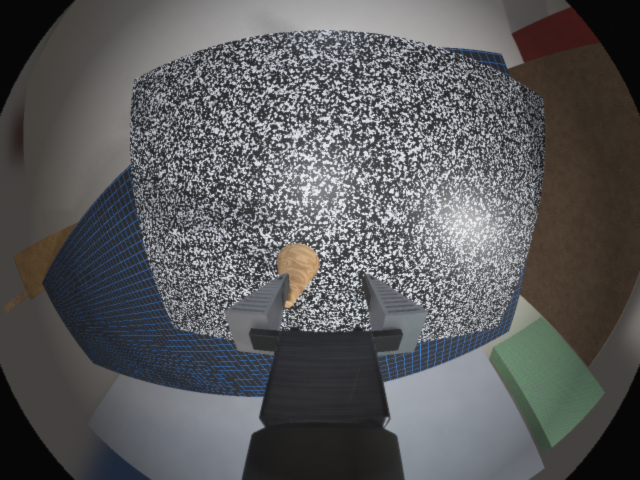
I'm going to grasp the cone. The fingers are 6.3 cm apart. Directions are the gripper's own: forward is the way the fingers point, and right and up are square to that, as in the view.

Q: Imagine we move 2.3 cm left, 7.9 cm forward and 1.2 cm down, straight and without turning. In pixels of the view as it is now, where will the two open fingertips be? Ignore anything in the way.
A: (281, 254) and (333, 254)

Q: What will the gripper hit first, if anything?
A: The cone
